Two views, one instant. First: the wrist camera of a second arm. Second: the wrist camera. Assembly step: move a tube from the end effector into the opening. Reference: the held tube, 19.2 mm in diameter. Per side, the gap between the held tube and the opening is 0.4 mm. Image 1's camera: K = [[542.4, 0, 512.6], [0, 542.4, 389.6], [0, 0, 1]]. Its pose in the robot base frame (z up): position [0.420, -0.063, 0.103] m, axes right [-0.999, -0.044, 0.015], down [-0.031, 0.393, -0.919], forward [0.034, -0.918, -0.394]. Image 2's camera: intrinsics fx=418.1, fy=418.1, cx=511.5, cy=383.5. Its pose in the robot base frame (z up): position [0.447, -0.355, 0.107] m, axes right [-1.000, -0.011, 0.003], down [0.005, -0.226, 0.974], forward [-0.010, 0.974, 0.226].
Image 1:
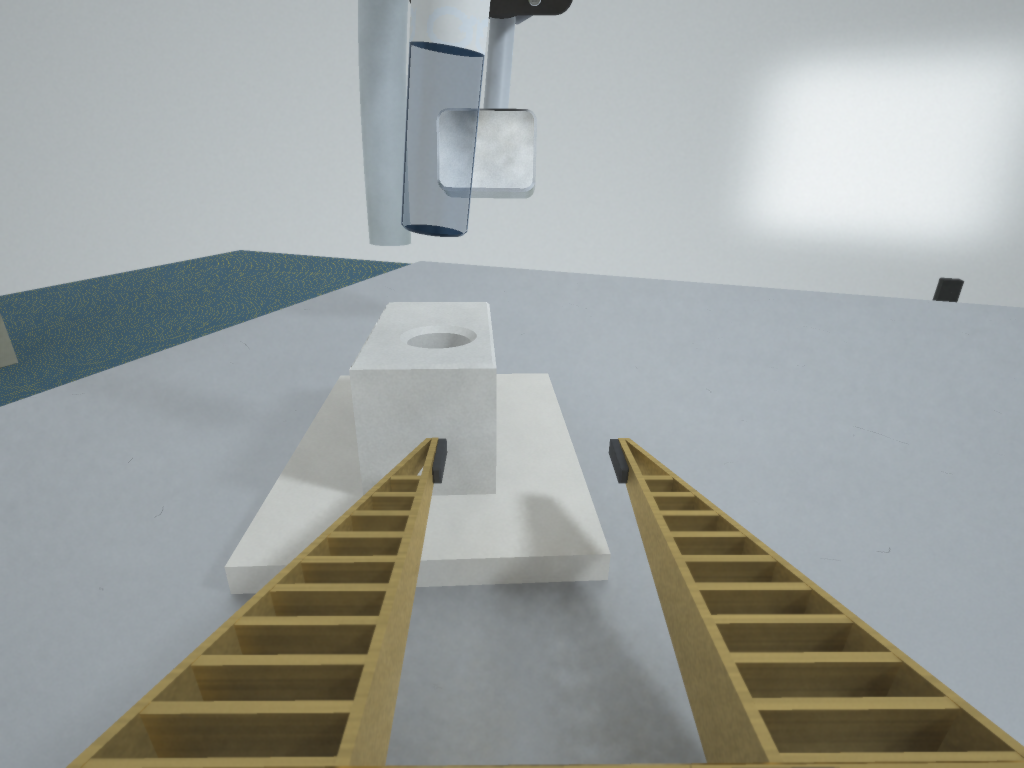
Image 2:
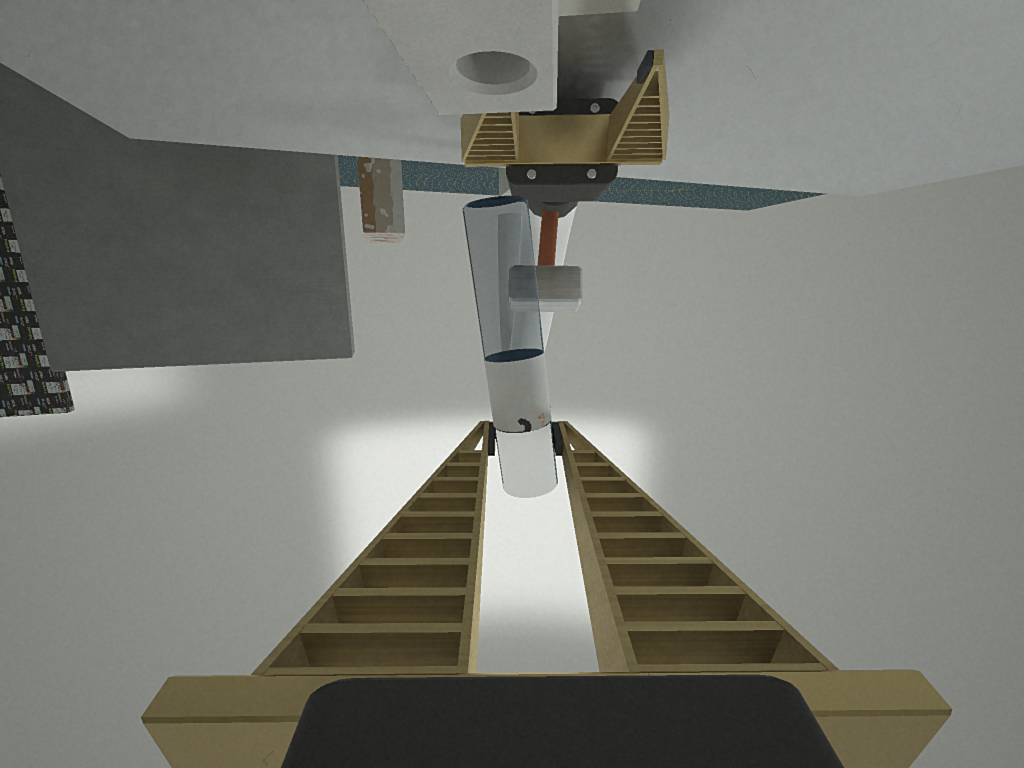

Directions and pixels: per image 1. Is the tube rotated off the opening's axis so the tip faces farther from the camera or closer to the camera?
farther
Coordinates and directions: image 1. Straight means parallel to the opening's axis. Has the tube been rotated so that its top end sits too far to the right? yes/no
yes
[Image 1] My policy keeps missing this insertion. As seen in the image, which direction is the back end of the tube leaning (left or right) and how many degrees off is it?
Right, 7 degrees
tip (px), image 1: (434, 230)
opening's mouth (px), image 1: (438, 336)
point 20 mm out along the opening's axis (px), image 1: (436, 272)
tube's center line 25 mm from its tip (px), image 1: (441, 137)
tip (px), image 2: (494, 201)
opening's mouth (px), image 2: (493, 75)
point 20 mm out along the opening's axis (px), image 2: (494, 155)
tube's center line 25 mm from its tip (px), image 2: (505, 289)
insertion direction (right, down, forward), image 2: [0.00, -0.97, -0.23]
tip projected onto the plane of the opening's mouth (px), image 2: (493, 75)
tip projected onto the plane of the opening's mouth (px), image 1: (438, 336)
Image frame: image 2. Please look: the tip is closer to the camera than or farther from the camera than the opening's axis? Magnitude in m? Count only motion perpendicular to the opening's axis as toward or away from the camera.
0.000 m
